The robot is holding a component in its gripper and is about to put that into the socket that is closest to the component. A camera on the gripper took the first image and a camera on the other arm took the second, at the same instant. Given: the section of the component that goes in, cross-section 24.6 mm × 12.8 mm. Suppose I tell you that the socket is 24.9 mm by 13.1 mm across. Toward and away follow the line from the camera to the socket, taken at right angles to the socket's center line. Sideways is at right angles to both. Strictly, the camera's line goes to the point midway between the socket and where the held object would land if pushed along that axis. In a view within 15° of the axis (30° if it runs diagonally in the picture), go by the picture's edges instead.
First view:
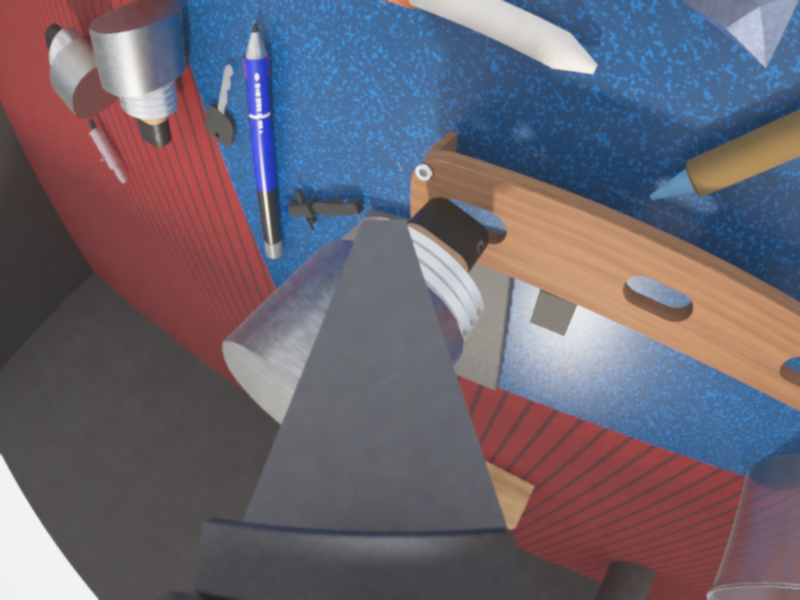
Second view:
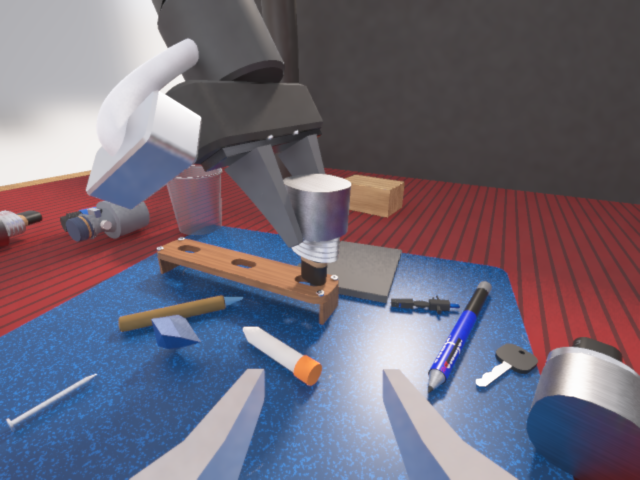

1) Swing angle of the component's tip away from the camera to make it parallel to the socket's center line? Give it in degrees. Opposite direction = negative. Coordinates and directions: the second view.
-1
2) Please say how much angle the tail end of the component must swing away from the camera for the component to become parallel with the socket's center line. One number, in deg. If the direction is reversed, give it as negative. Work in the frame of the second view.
1
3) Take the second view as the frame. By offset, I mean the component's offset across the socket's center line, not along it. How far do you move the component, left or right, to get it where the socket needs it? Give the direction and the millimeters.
4.0 mm left
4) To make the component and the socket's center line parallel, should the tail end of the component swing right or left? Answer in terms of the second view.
Left
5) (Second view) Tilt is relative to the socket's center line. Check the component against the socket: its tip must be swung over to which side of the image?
Right
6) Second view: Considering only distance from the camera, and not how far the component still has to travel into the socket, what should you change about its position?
Move it farther from the camera
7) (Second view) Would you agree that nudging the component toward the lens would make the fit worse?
Yes
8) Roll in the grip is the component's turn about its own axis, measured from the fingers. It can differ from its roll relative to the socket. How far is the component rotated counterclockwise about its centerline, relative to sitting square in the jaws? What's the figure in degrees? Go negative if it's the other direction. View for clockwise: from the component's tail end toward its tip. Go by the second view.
-20
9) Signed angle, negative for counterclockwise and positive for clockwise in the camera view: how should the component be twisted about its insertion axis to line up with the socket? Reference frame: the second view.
-20°
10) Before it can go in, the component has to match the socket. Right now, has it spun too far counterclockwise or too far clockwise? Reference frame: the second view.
clockwise
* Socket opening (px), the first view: [471, 221]
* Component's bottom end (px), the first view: [458, 223]
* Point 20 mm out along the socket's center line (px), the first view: [445, 258]
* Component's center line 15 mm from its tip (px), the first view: [436, 249]
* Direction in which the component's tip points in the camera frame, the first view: [0.54, -0.65, 0.54]
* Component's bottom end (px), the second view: [313, 279]
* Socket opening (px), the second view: [308, 280]
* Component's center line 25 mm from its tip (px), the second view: [314, 251]
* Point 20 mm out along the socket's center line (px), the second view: [308, 258]
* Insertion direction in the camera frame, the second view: [-0.01, 0.92, 0.40]
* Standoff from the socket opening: 1.8 mm
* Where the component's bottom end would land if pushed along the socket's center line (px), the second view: [313, 281]
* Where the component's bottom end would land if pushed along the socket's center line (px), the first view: [460, 220]
